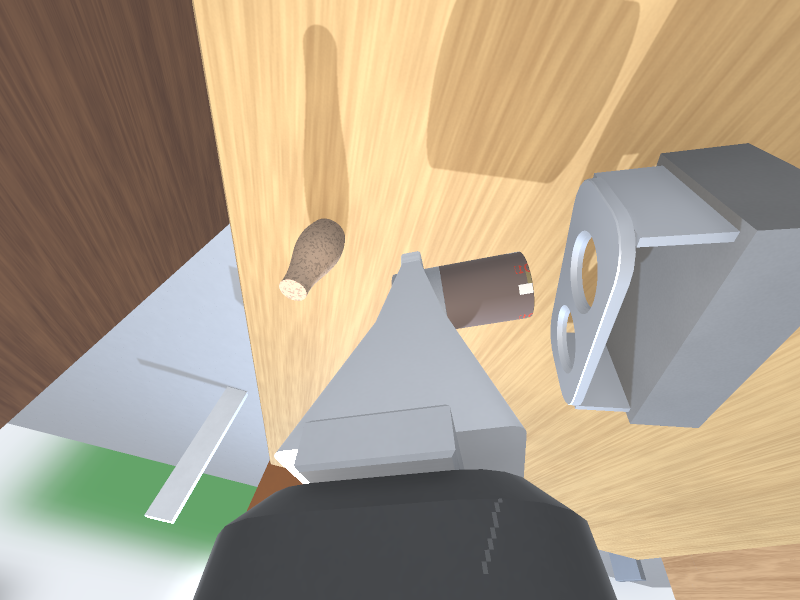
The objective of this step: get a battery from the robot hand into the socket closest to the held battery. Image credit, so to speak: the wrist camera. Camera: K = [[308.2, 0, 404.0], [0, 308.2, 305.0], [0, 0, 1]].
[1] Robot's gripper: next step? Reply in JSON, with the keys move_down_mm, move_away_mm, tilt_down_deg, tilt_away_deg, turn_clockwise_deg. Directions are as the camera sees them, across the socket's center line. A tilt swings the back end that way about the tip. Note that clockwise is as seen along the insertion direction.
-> {"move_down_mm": -3.6, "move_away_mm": 2.6, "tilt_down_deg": -8, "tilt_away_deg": 6, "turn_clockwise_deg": 0}
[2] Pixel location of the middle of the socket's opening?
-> (582, 272)
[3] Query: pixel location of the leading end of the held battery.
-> (524, 284)
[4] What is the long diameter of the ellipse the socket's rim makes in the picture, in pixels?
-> 72
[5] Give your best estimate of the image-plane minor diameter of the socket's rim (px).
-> 23
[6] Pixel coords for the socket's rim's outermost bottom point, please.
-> (582, 308)
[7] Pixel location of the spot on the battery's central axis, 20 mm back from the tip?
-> (472, 293)
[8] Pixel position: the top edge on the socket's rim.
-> (582, 236)
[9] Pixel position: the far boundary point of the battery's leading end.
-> (516, 284)
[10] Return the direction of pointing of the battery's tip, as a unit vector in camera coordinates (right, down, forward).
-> [0.98, -0.17, -0.14]
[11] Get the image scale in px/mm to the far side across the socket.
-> 0.9
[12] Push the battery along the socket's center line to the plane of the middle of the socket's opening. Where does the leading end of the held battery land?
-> (584, 282)
